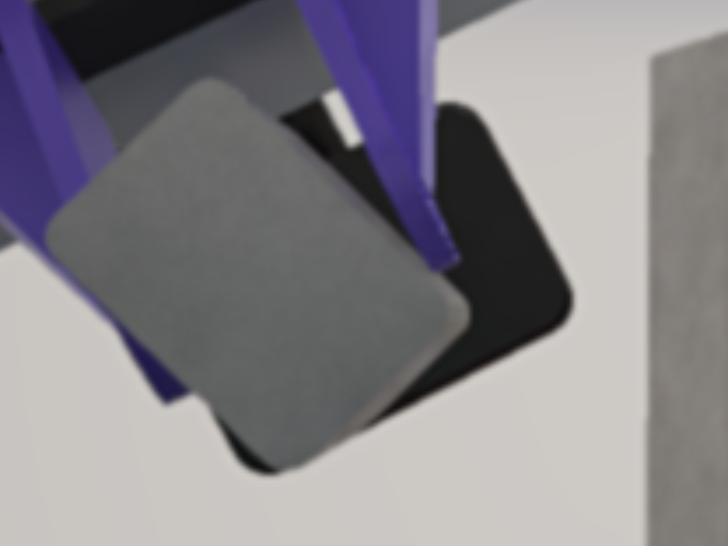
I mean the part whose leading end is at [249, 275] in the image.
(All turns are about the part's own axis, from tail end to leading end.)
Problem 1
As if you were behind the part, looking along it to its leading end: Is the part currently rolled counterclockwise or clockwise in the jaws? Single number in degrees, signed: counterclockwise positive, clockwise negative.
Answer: -18.2
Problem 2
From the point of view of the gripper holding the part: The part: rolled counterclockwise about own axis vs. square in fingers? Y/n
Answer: no
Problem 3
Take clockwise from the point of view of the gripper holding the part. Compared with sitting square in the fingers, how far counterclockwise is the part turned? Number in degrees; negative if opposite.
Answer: -18.2
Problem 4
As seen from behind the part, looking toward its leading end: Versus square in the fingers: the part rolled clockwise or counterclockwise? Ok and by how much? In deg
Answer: 18.2 deg clockwise
